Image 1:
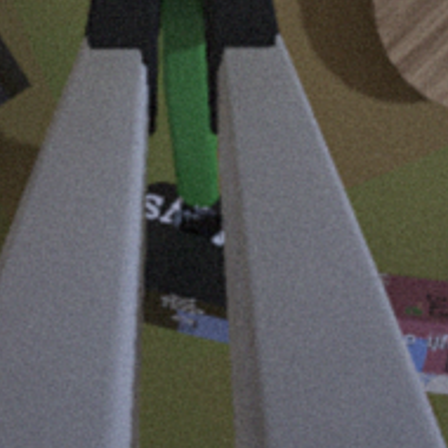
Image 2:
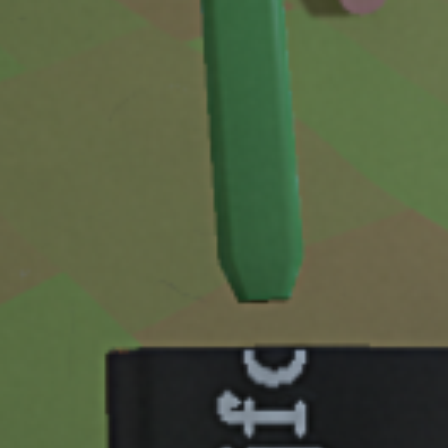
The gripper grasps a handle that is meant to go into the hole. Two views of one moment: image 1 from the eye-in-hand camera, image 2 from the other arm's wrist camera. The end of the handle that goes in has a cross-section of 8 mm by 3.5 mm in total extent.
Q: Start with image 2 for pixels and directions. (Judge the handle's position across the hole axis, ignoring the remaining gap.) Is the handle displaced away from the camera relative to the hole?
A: Yes
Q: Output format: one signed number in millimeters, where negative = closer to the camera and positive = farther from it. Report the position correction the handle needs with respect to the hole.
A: -2
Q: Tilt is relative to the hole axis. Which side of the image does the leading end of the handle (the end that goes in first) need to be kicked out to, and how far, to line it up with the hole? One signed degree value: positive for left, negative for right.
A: 4°
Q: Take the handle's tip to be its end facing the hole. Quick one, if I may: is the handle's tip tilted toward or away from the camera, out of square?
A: Toward
